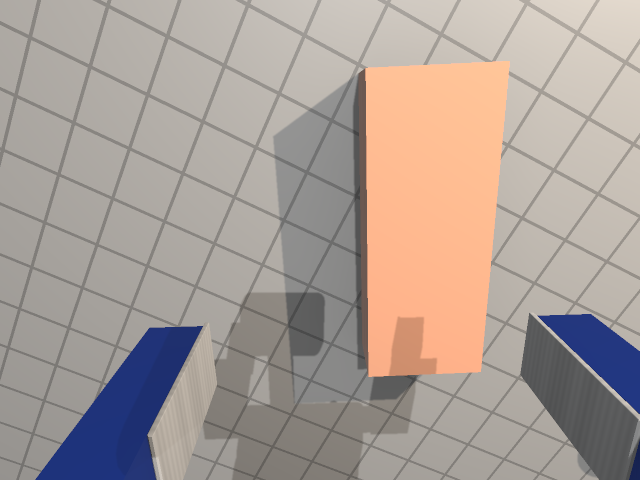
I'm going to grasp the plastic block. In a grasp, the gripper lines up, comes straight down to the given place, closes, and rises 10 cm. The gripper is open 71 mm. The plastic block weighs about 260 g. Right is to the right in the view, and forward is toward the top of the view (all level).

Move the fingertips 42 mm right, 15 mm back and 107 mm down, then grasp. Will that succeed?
Yes

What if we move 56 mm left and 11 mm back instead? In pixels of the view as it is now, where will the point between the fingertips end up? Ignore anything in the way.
(129, 390)

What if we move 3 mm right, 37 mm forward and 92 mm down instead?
(352, 145)

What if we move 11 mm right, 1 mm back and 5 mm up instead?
(422, 365)

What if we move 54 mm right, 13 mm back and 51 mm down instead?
(500, 298)

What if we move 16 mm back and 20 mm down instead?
(358, 359)

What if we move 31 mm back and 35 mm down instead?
(352, 370)

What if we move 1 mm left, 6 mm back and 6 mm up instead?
(366, 388)

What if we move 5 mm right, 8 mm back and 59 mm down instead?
(361, 278)
